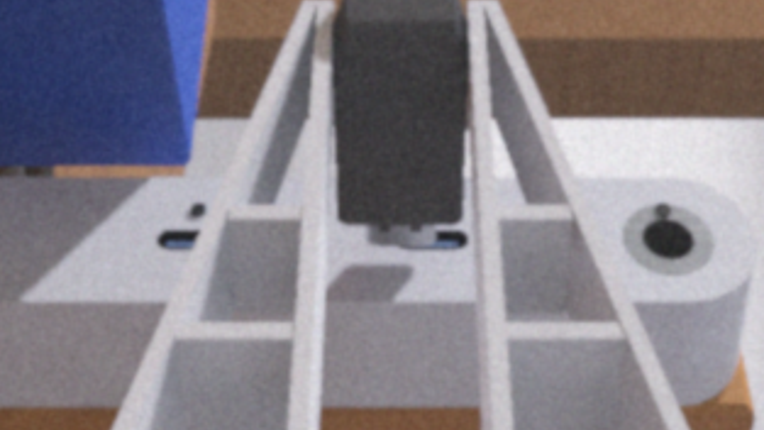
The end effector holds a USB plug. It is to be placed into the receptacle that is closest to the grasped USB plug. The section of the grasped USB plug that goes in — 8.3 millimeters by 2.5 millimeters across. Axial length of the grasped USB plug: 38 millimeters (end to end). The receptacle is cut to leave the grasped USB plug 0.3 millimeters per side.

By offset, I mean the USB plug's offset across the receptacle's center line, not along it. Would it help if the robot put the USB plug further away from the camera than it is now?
Yes
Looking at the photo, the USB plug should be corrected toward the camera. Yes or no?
No
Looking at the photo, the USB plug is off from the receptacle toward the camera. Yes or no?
Yes
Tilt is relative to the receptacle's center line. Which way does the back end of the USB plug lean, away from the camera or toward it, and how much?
Toward the camera, 2 degrees.
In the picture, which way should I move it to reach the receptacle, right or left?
right
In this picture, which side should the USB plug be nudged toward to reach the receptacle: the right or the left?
It should be nudged toward the right.
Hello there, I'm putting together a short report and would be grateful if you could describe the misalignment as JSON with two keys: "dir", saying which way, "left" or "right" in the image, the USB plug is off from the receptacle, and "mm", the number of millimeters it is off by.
{"dir": "left", "mm": 3.7}
